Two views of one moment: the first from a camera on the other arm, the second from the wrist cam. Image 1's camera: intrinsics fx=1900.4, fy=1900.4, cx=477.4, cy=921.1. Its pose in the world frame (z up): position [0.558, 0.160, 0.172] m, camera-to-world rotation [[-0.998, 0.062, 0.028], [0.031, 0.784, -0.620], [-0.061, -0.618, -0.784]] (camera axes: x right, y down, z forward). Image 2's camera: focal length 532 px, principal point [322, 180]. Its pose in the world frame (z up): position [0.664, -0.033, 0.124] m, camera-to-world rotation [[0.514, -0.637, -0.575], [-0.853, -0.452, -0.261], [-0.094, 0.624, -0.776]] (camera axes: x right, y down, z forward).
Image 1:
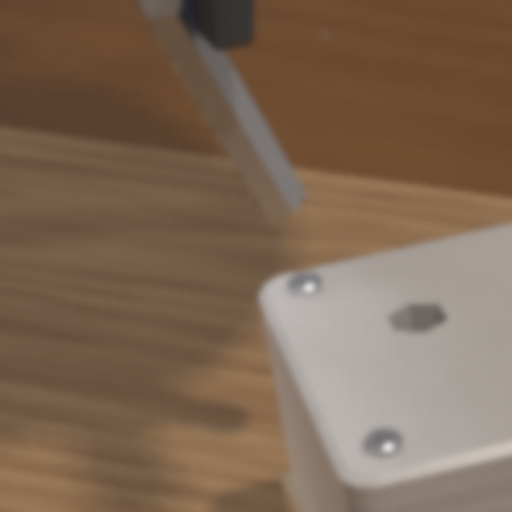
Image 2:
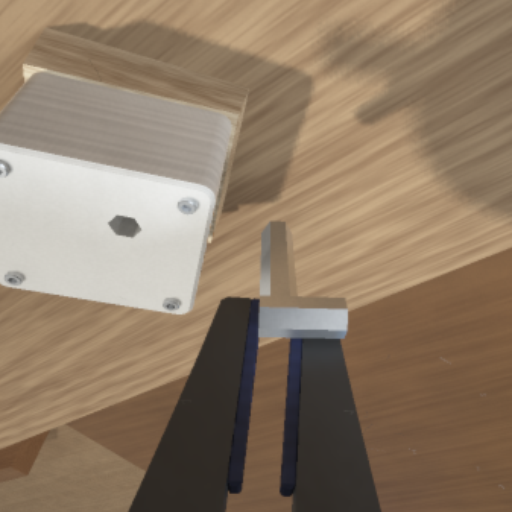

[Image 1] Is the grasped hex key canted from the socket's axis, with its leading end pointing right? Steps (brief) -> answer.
Leading end at [285, 206]
20 mm back along its center line: [203, 68]
If it were straight, that would be at [257, 45]
The difference has a component of 57.1 px left
At about 8.41 px/mm, that's 57.1 / 8.41 = 6.8 mm
Its rear end leans asin(6.8 / 20) = 20° that way, so its leading end points right
=> yes

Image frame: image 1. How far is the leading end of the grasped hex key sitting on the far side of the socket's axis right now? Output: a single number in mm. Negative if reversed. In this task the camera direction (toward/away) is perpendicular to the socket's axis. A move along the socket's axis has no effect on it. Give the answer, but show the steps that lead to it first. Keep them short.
Image 1: leading end at [285, 206], socket at [417, 317]
Image 2: leading end at [276, 232], socket at [125, 226]
Let g be the gap along the axis, d the offset away from image 1's camera, and s the offset to the right in image 1
s ≈ -13.9 mm
In image 1 it looks 15.3 mm out along the axis: 0.88 g + 0.48 d + 0.02 s = 15.3
In image 2 it looks 30.2 mm across the axis (right is positive): 1.0 d + 0.03 s = 30.2
Solving: g = 1.0 mm, d = 30.6 mm
=> 30.6

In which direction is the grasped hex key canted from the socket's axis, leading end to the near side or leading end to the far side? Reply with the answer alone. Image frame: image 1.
far side

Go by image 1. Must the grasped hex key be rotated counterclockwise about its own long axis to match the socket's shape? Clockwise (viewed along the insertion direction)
no
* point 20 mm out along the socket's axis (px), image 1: [396, 148]
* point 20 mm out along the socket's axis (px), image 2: [95, 300]
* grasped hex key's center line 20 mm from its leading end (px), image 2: [278, 280]
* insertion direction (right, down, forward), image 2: [0.00, -0.65, 0.76]
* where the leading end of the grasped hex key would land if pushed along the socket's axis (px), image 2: [277, 228]
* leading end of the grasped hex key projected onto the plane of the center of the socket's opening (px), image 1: [286, 214]

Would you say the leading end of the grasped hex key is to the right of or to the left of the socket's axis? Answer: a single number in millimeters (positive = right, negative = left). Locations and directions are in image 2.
32.3
